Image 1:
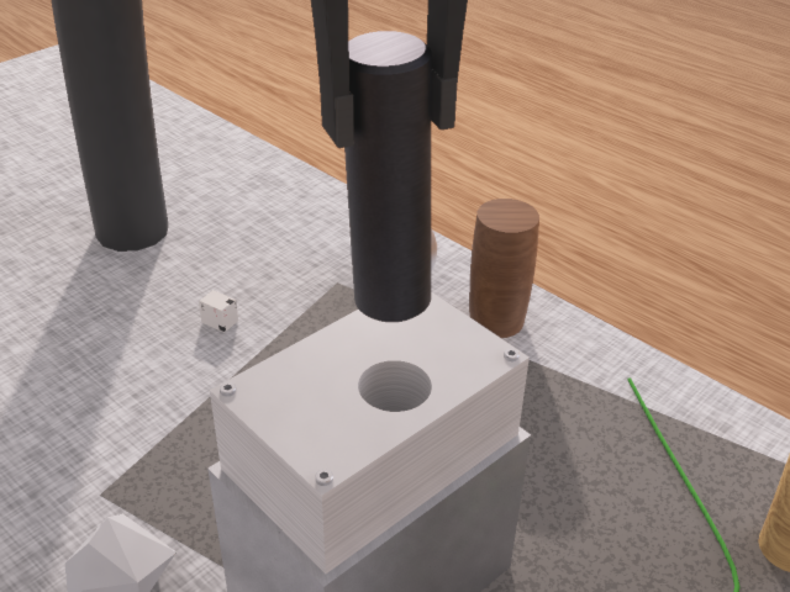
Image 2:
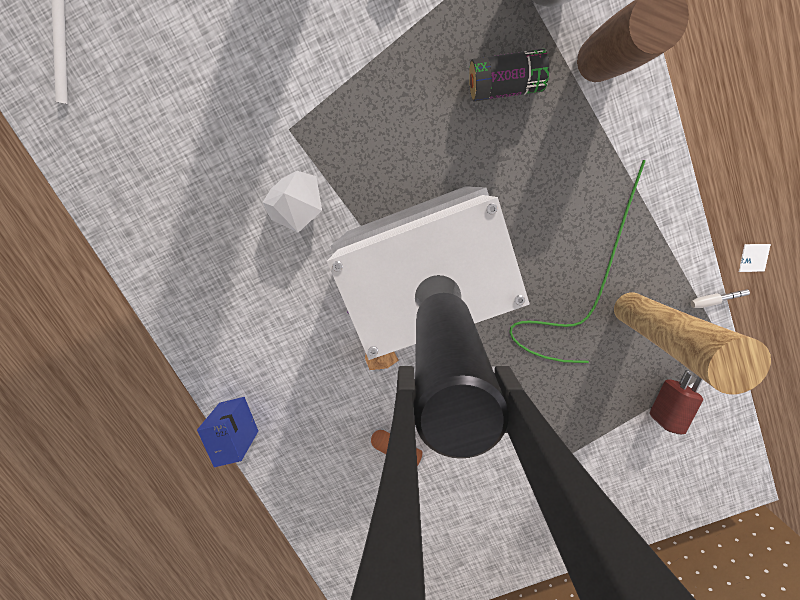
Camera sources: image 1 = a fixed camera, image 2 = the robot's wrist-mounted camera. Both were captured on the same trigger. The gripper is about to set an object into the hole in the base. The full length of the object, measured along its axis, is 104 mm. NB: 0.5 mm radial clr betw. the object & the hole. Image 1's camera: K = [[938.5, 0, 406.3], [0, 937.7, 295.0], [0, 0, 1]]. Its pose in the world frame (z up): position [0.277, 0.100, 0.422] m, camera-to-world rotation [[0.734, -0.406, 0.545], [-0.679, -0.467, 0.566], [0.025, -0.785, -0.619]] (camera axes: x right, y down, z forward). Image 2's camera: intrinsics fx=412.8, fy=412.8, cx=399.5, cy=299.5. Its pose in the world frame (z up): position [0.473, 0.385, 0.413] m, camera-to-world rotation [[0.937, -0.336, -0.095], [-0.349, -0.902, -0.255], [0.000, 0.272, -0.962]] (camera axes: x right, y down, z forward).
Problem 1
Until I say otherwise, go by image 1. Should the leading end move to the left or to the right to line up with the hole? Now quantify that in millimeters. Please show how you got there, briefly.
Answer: Leading end at (393, 301), hole at (394, 385)
Gap along the axis ≈ 44.7 mm
Pushed straight in, it lands at (391, 384)
Its miss has a component of 3.7 px to the left
Scale that way ≈ 2.4 px/mm
Offset = 3.7 / 2.4 = 1.5 mm
=> 1.5 mm right
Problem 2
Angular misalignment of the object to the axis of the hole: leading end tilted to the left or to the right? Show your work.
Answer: Leading end at (393, 301)
50 mm back along its center line: (389, 192)
If it were straight, that would be at (395, 191)
The difference has a component of 5.7 px to the left
At about 2.82 px/mm, that's 5.7 / 2.82 = 2.0 mm
Its tail end leans asin(2.0 / 50) = 2° that way, so its leading end points to the right
=> Right
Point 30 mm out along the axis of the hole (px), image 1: (396, 330)
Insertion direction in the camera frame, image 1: [-0.02, 0.79, 0.62]
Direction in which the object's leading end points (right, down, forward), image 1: [0.02, 0.78, 0.63]
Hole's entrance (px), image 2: (438, 297)
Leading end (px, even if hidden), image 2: (443, 317)
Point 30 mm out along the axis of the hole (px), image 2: (442, 311)
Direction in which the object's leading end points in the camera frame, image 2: [0.04, -0.27, 0.96]
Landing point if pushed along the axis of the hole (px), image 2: (436, 296)
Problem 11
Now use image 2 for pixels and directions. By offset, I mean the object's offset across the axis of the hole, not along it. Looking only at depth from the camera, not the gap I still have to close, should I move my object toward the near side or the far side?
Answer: Toward the far side.
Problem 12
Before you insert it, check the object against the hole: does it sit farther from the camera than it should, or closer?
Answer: Closer
